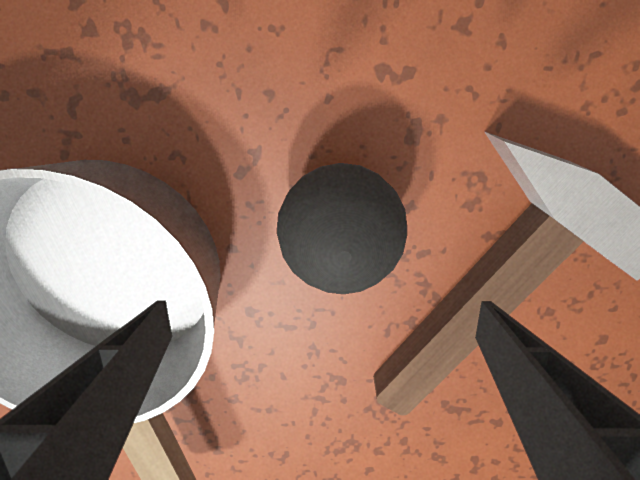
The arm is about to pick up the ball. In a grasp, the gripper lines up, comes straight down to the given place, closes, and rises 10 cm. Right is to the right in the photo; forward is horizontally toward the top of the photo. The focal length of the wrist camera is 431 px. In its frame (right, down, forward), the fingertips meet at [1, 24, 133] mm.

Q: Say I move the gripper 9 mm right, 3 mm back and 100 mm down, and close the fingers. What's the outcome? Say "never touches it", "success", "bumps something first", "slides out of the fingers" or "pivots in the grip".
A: success
